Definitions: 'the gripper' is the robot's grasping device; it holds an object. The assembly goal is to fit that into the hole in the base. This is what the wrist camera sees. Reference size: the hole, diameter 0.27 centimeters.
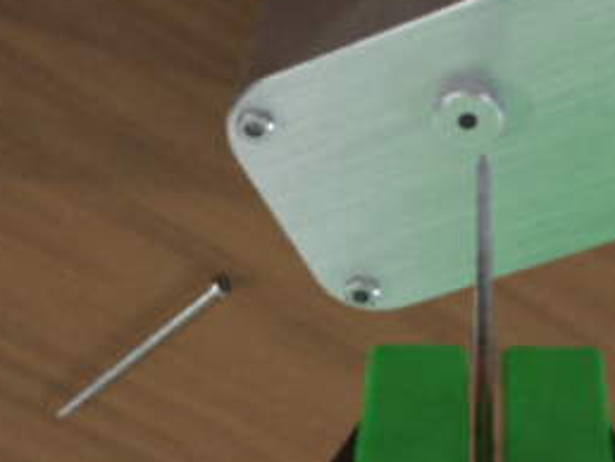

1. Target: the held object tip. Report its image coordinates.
(483, 154)

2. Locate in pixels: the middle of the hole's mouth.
(467, 121)

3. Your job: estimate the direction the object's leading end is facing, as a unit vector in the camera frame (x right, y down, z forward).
[0.09, -0.51, 0.86]

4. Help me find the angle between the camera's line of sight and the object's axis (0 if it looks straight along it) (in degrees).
36

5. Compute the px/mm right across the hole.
7.9

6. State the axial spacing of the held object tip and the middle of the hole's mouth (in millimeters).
6.8

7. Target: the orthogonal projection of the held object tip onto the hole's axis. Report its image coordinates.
(467, 153)

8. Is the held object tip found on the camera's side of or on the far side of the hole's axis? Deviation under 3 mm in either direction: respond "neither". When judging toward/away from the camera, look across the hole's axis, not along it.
neither

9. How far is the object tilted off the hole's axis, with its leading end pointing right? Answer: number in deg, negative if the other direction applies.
0

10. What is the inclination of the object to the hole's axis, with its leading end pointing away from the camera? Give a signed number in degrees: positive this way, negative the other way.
0
